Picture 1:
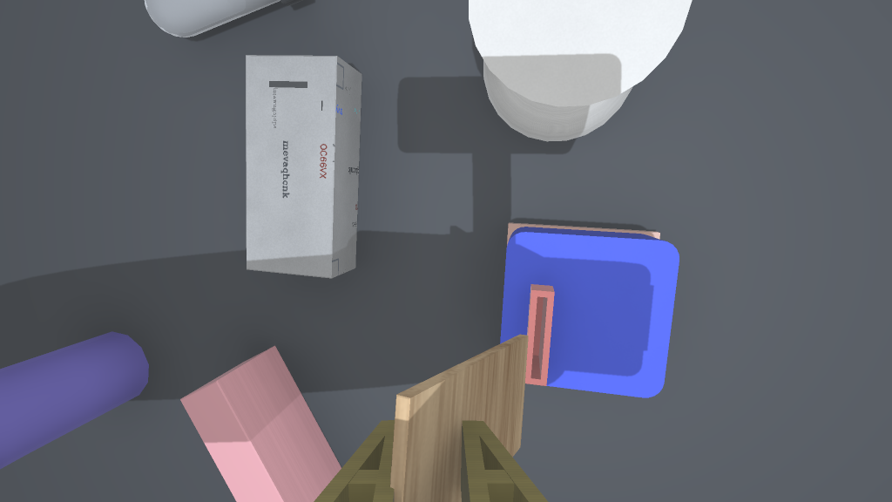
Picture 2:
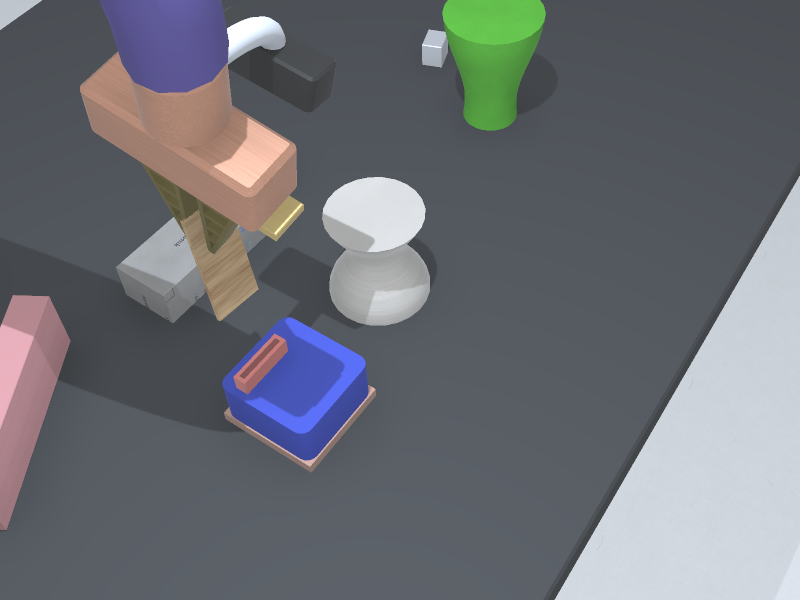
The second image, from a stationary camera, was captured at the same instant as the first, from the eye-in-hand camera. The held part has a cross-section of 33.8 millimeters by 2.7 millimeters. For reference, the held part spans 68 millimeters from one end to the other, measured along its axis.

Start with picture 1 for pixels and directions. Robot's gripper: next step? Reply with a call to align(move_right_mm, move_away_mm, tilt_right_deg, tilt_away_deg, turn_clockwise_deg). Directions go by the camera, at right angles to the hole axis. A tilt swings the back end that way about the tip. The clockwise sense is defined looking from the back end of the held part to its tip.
align(7.0, 0.4, 16, 10, 1)
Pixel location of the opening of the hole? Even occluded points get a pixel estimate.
(539, 338)
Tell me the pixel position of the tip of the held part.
(520, 390)
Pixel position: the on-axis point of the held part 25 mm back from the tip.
(491, 416)
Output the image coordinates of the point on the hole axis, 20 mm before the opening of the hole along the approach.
(540, 356)
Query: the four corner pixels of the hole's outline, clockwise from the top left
(537, 296), (547, 297), (540, 379), (530, 378)
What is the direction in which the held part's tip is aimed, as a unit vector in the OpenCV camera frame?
[0.45, 0.03, 0.89]
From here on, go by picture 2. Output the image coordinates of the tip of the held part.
(238, 304)
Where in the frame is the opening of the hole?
(259, 358)
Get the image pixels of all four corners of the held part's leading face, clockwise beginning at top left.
(217, 320), (255, 288), (258, 289), (220, 321)
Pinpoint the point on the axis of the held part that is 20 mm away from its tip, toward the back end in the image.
(228, 277)
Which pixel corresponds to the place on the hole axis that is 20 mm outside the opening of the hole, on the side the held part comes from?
(255, 339)
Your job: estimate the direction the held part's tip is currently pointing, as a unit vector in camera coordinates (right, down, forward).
[0.20, 0.80, 0.56]
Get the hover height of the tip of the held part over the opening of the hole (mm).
49.3
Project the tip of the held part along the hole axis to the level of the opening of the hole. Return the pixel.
(251, 353)
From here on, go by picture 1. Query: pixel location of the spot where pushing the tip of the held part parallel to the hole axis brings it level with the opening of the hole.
(521, 337)
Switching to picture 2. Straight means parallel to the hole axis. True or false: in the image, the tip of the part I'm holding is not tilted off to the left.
True
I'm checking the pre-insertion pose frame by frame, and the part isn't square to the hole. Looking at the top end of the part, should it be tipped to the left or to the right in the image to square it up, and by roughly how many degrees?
To the right, about 4°
